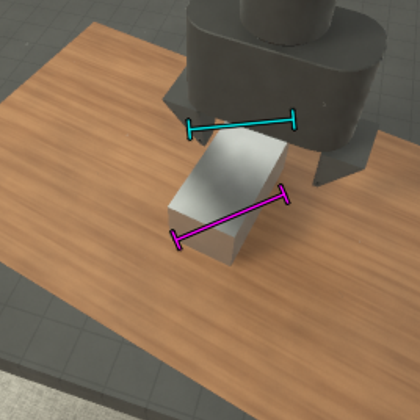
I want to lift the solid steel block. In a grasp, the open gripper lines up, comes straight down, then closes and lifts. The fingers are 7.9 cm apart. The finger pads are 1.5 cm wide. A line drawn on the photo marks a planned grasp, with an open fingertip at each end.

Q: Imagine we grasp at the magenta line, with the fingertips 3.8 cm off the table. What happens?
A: It slips out as the fingers close.
